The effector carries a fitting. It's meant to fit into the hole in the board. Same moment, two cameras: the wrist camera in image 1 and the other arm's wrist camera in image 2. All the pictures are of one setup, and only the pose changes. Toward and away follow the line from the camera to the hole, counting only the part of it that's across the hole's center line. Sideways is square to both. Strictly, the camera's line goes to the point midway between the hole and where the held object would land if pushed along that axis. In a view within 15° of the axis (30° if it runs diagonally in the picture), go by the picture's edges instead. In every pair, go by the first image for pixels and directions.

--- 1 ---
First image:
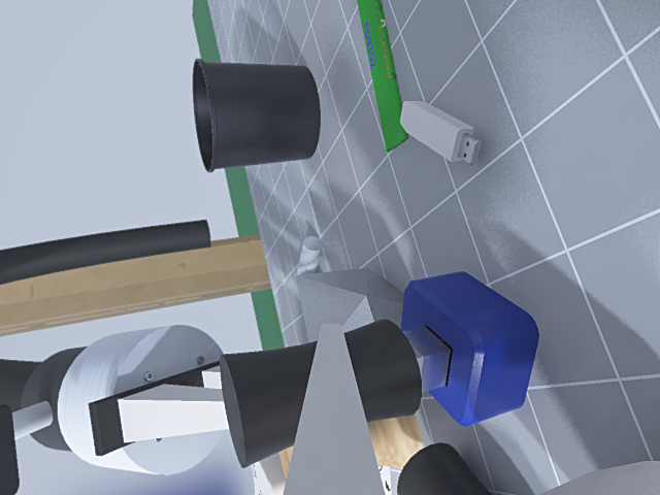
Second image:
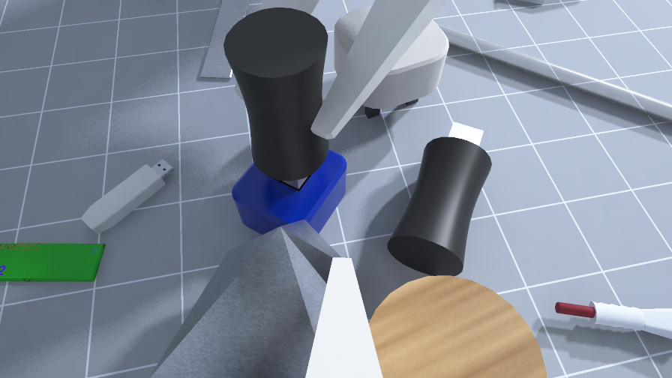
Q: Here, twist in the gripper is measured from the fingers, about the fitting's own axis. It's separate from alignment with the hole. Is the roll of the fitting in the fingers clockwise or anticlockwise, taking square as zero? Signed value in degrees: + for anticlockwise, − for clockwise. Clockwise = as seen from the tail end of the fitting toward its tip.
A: 0

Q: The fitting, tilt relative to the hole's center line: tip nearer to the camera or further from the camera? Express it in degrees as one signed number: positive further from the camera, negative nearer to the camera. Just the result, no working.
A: 0

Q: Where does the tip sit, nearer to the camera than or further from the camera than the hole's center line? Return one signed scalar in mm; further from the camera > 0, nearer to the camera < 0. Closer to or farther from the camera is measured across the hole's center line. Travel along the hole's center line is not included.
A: 0.0

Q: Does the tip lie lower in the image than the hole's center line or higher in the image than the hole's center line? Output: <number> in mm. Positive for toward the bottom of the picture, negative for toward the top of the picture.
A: 0.0

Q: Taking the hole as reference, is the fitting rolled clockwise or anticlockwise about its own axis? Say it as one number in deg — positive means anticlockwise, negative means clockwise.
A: 0

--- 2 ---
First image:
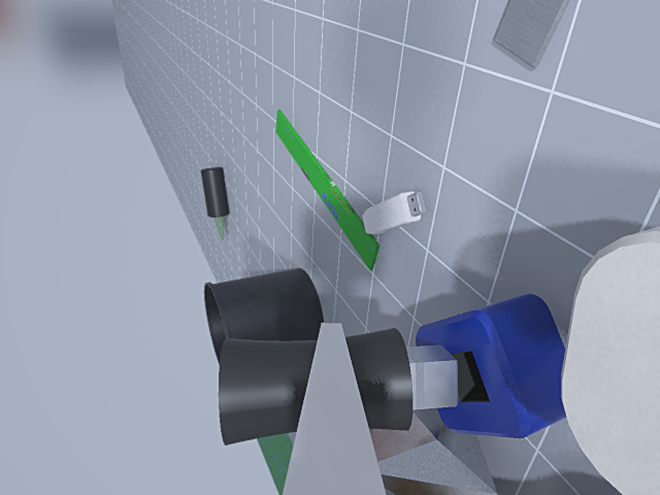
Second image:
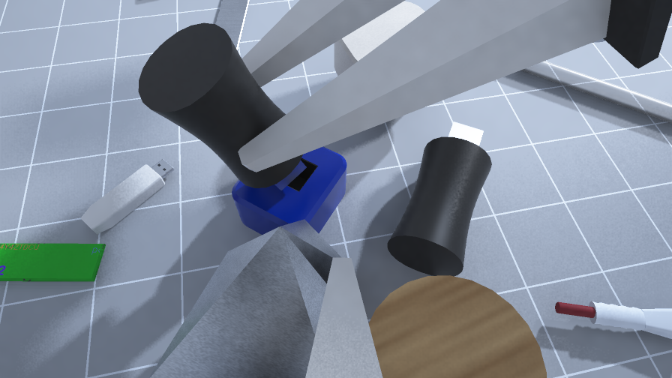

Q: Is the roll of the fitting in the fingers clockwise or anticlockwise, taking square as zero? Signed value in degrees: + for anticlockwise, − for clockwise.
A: 17

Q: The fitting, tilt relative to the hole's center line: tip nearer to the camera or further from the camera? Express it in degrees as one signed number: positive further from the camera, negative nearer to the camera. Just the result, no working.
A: -14

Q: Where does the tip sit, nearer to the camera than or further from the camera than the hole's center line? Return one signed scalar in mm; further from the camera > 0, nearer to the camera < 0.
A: 2.2

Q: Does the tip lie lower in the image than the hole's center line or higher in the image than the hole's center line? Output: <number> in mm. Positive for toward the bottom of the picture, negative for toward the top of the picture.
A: -2.3

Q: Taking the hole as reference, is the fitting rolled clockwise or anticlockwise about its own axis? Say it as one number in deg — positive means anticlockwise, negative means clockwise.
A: -22

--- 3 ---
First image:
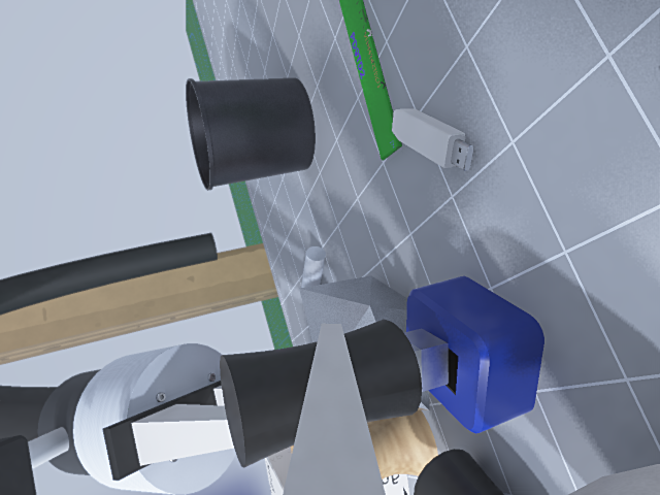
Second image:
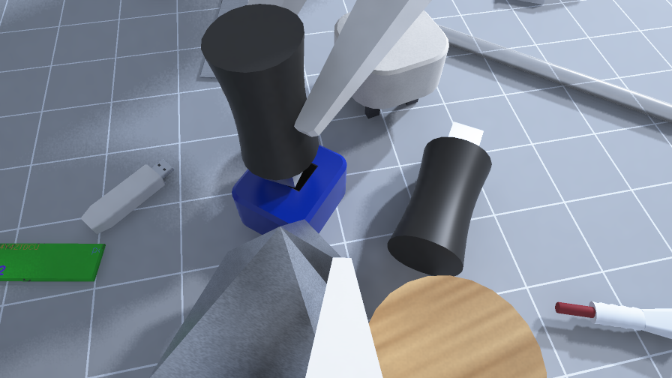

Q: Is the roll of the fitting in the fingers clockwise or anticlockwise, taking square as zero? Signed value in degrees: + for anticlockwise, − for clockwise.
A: 12

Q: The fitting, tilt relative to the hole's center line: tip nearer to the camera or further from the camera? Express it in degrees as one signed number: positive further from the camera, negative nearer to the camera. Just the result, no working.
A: 2

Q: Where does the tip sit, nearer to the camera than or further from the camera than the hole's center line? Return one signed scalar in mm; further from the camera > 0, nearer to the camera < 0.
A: 0.1

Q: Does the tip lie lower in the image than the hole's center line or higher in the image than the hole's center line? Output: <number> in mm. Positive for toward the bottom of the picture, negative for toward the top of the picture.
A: -2.9

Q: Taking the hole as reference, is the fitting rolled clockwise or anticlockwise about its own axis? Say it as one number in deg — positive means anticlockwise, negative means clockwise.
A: 10

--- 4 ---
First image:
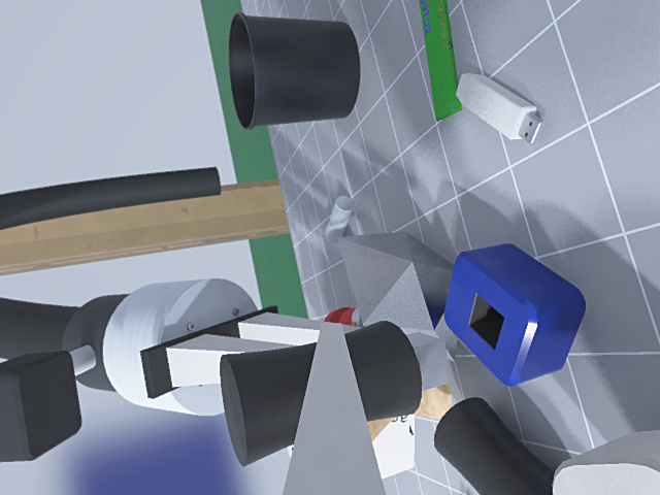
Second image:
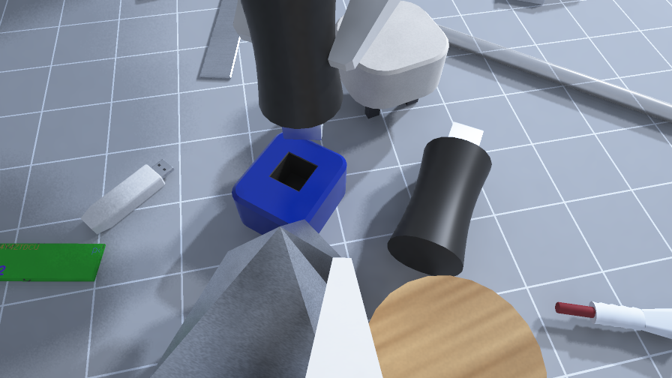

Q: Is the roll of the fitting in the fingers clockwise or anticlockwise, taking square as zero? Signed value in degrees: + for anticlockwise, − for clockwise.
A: 20

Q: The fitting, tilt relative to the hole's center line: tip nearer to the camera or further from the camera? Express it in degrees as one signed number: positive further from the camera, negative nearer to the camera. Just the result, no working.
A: 2

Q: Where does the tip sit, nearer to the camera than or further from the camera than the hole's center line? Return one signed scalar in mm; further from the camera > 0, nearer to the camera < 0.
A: -1.5

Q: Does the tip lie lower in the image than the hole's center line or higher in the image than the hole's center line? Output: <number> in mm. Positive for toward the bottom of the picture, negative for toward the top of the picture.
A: 6.3

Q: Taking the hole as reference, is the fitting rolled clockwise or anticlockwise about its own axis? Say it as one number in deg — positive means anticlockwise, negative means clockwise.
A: 27

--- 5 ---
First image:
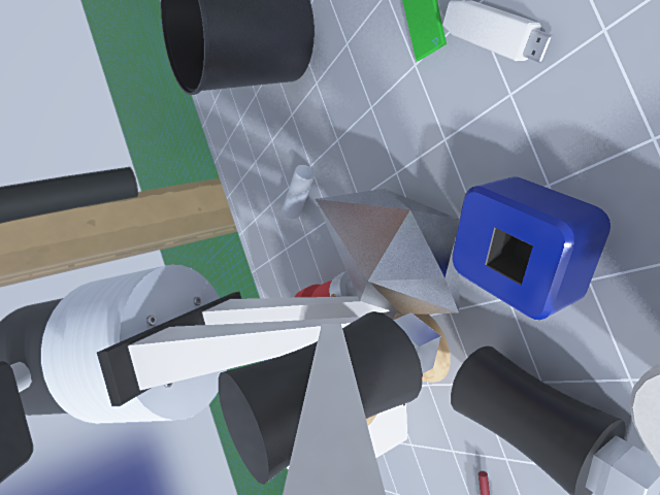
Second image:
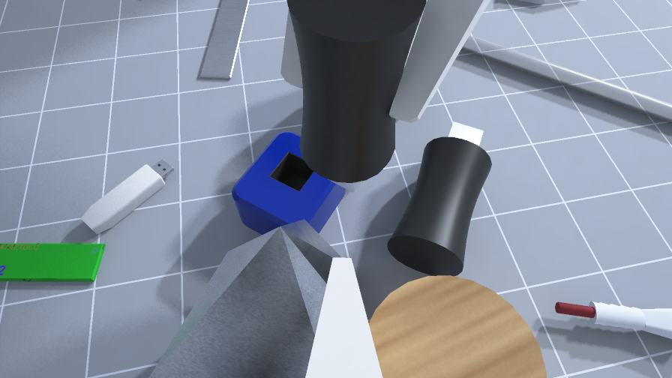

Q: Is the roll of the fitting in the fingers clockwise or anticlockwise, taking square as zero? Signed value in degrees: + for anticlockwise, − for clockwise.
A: -7

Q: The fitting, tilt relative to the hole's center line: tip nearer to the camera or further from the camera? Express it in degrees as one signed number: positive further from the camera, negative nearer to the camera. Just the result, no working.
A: 0

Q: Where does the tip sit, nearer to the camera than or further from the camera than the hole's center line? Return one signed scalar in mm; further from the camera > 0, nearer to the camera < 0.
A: 23.2

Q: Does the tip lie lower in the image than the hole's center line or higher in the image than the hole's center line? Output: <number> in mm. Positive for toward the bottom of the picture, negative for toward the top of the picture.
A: 13.5

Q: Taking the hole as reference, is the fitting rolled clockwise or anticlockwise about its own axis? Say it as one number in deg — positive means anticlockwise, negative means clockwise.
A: -1
